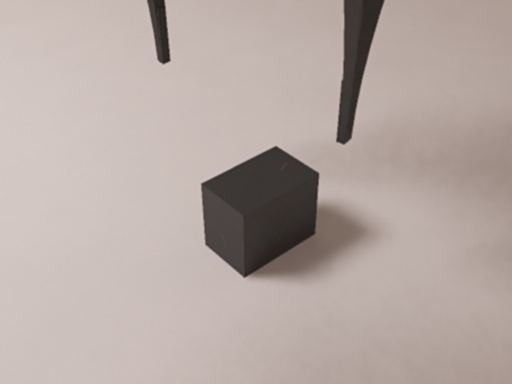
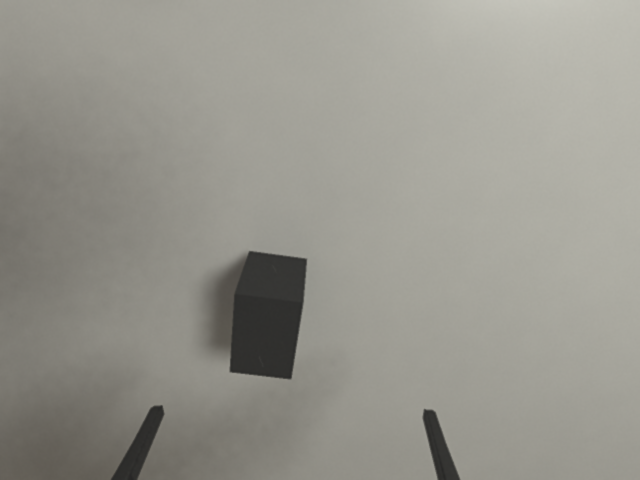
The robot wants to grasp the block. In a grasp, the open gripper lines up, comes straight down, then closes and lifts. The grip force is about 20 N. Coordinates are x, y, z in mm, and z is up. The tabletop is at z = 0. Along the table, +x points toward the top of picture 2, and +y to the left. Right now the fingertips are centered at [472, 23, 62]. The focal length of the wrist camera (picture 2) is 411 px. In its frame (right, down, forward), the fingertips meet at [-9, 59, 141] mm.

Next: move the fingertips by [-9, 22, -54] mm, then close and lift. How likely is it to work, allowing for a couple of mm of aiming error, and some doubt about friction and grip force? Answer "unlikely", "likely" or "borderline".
borderline
